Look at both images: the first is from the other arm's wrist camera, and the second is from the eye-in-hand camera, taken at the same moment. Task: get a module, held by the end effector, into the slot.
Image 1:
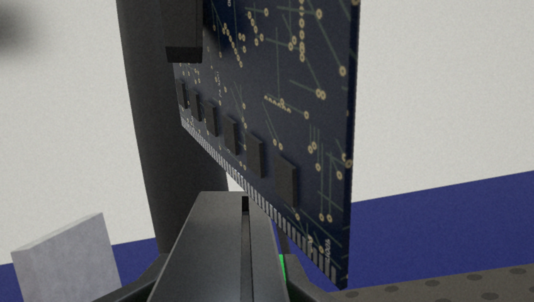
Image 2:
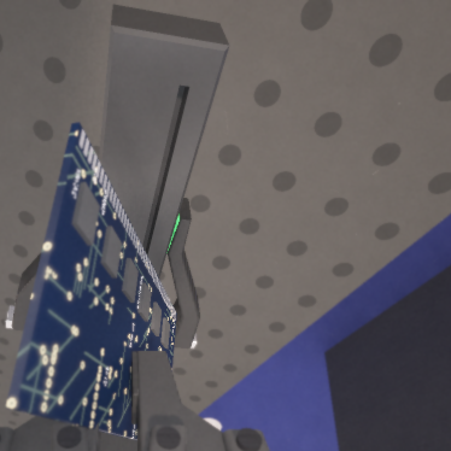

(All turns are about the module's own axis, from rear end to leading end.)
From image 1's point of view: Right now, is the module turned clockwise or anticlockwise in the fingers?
anticlockwise
